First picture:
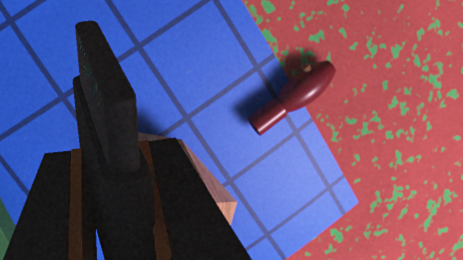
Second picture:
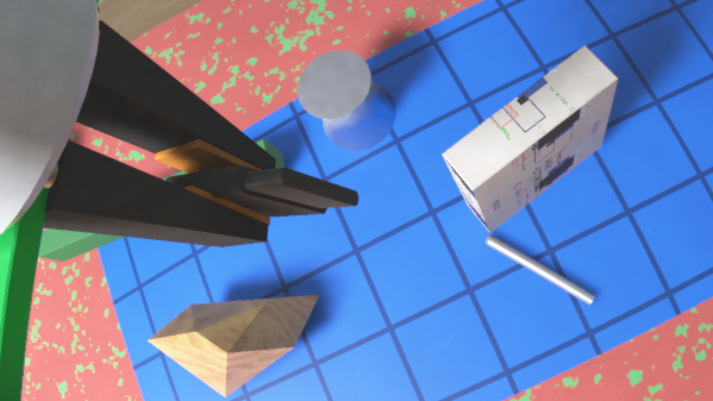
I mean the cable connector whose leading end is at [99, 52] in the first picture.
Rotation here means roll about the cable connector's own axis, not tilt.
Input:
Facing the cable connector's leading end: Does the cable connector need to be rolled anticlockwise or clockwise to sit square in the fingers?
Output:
Clockwise
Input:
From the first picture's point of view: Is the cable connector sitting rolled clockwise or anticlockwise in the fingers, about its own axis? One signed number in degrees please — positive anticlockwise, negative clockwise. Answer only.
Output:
9
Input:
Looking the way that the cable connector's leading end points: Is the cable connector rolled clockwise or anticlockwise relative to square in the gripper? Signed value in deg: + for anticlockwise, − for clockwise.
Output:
-9
